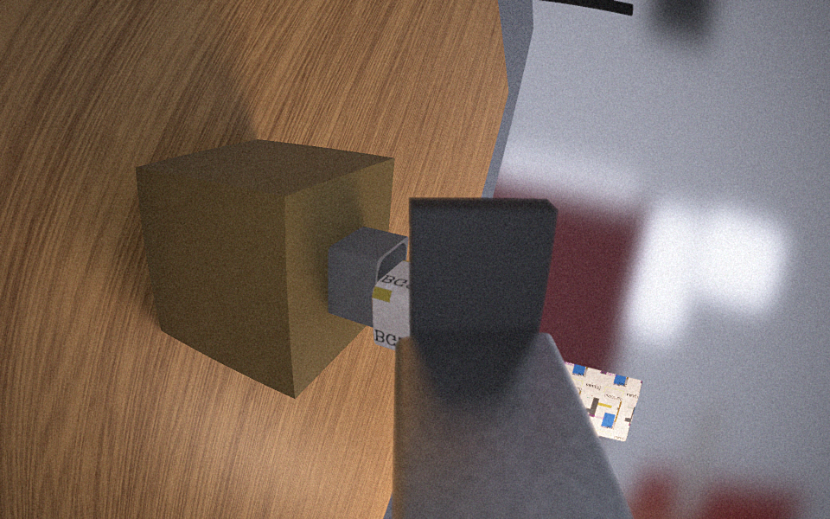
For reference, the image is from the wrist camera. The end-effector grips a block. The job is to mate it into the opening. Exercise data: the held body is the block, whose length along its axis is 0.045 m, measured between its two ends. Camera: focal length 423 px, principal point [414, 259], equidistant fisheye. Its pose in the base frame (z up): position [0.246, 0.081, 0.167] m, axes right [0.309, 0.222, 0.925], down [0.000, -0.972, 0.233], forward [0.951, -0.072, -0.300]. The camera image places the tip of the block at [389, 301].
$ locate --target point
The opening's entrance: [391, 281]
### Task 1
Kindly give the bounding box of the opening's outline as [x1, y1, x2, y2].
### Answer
[374, 239, 407, 325]
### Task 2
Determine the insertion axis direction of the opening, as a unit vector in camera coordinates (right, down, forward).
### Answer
[-0.93, -0.23, 0.30]
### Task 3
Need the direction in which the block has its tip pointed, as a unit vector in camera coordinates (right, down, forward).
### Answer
[-0.90, -0.20, 0.38]
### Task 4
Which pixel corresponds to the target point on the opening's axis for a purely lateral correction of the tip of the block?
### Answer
[417, 288]
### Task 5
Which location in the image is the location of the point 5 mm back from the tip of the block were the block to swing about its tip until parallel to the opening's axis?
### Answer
[403, 305]
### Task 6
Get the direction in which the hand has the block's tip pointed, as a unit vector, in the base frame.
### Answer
[0.09, -0.03, -1.00]
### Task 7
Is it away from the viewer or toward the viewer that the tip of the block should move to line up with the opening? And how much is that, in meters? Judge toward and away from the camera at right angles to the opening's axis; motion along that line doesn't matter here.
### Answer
0.0273 m away
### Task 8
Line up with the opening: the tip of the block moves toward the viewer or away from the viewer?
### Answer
away
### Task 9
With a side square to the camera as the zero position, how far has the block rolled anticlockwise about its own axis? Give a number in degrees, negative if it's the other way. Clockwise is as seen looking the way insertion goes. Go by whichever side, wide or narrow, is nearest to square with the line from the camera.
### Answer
34.9
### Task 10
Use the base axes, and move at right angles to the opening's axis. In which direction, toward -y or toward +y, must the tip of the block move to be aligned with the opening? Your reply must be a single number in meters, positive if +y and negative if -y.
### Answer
0.0029
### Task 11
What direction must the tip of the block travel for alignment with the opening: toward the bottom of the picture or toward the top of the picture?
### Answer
up
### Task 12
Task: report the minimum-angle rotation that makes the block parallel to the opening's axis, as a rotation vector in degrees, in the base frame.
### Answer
[2, 5, 0]
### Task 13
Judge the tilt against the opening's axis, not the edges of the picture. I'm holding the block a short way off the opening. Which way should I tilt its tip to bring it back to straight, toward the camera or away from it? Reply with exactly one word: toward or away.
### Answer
toward
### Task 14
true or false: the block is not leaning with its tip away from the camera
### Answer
false
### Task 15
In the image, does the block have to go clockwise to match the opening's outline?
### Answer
Yes.
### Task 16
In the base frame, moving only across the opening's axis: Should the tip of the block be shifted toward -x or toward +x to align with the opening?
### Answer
+x
